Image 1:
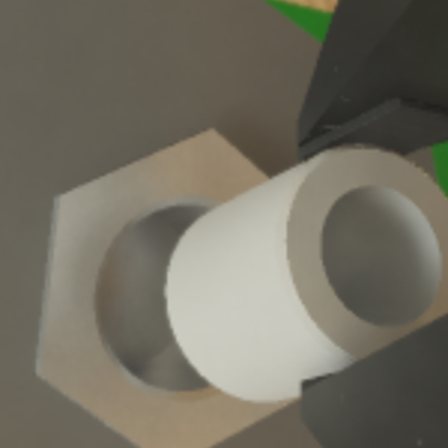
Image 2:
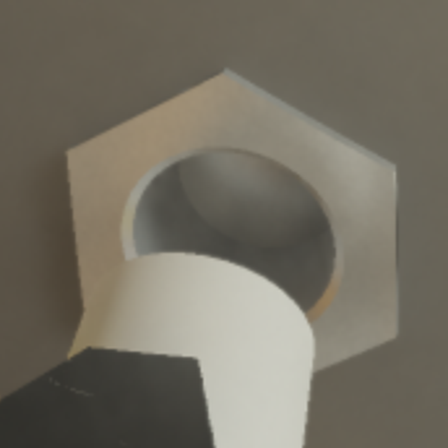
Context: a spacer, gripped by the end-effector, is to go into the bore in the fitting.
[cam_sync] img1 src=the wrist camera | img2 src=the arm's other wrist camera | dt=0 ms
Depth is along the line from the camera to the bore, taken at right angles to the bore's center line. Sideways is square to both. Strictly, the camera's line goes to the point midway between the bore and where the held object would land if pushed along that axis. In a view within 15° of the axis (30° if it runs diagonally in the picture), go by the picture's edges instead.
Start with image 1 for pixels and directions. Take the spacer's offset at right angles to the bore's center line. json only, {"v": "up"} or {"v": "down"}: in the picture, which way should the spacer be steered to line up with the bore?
{"v": "down"}
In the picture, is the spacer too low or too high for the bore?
It's too high in the picture.
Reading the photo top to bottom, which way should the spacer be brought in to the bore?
Toward the bottom
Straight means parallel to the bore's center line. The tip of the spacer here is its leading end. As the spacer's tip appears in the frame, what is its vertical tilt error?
Tip tilted down
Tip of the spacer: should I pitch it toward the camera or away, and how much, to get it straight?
Toward, 2°
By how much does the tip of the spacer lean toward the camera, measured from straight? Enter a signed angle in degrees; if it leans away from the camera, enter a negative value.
-2°
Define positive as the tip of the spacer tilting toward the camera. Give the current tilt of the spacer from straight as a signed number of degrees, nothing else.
-2
